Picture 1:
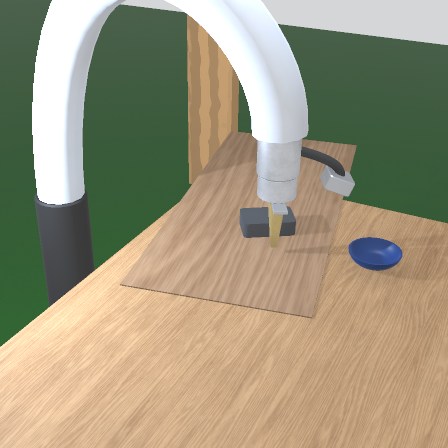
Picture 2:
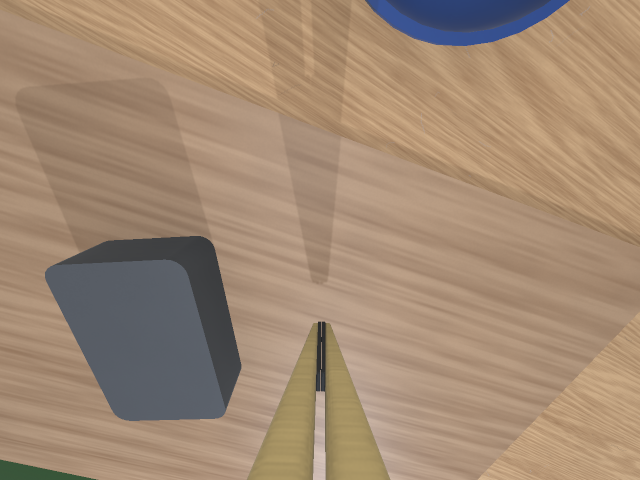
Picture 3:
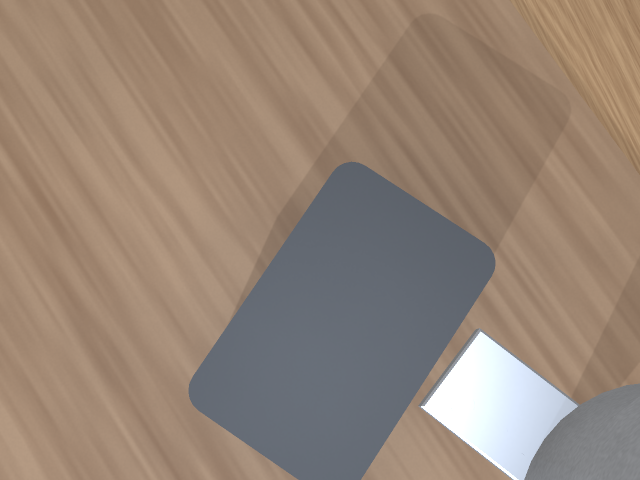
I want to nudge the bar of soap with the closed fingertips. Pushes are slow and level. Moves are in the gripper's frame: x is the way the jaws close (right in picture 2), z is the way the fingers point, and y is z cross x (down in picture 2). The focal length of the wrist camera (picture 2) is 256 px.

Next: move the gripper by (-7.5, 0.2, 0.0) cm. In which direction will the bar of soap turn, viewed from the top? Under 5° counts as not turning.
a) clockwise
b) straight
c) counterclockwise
b

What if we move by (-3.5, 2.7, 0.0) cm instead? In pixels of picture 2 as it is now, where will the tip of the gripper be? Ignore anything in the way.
(253, 370)

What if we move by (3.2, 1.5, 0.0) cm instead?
(386, 355)
